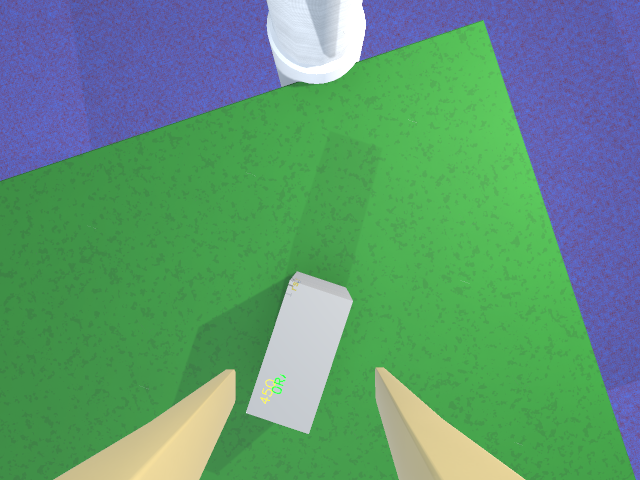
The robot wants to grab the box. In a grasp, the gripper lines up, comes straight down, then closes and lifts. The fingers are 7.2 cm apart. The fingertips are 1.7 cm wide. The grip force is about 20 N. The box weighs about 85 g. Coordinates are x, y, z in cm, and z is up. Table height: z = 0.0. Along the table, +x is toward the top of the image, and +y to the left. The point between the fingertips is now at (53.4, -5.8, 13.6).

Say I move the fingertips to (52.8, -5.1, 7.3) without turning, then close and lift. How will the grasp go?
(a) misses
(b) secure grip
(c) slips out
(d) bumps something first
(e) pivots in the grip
a

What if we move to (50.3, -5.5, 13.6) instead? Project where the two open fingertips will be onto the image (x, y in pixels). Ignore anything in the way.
(230, 443) and (370, 441)

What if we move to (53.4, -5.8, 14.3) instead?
(231, 390) and (377, 389)

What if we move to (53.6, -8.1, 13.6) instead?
(280, 380) and (420, 378)

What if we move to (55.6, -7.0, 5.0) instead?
(281, 306) and (371, 304)
